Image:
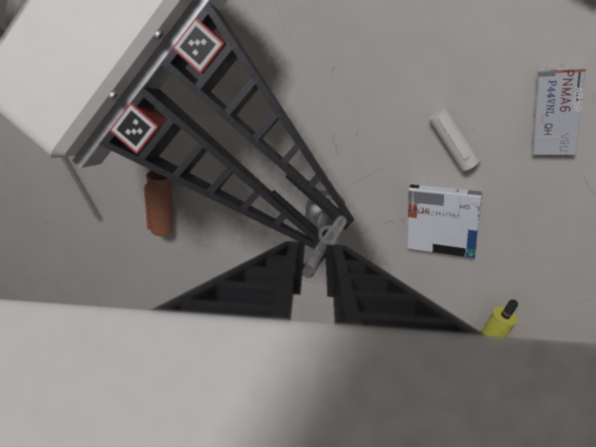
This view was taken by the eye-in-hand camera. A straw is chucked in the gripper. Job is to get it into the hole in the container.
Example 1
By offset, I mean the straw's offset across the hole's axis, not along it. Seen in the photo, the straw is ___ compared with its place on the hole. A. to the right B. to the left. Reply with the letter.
A
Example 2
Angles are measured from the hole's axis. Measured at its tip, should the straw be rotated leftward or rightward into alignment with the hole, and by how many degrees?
Leftward, 11°
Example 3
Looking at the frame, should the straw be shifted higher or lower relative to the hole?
Lower
